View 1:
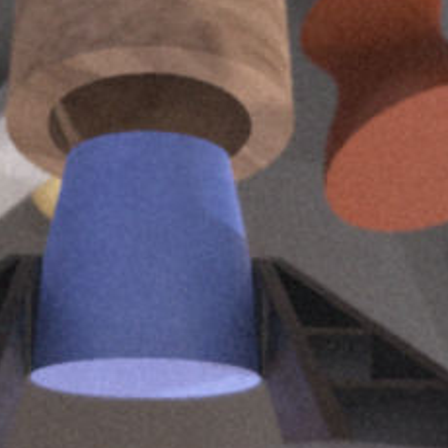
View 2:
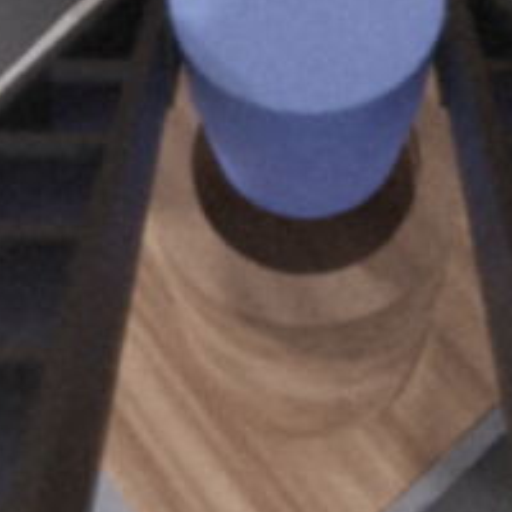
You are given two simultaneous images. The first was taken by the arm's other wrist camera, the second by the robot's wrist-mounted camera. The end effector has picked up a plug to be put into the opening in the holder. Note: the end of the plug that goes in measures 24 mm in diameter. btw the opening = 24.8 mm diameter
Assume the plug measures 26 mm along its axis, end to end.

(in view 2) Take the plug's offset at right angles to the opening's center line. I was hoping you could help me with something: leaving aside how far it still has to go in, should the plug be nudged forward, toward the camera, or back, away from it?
forward
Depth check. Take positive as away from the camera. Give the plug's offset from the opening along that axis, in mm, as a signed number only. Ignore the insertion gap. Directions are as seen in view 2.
+2
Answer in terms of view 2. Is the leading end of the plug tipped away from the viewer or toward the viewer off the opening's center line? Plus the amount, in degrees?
Toward, 9°
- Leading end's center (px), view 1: [148, 162]
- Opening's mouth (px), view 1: [149, 129]
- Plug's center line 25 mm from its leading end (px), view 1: [145, 373]
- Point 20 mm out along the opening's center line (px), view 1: [148, 283]
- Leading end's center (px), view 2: [307, 131]
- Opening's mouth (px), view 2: [305, 158]
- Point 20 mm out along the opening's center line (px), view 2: [305, 86]
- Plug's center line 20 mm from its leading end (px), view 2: [307, 26]
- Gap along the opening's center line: 4 mm
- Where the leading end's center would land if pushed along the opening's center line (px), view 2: [307, 143]
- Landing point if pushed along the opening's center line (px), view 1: [148, 136]
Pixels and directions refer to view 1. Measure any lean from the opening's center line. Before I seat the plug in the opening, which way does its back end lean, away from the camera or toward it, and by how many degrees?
Away from the camera, by 9 degrees.
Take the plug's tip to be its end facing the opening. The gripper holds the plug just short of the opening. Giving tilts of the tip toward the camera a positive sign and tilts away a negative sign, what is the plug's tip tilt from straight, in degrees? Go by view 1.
+9°
